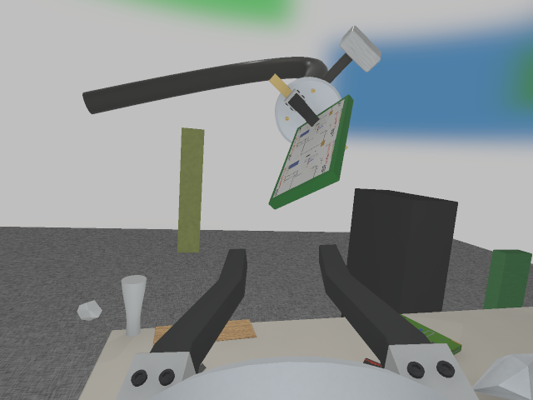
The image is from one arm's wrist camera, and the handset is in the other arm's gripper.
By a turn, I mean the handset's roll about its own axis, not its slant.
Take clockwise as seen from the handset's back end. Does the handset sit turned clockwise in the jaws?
No
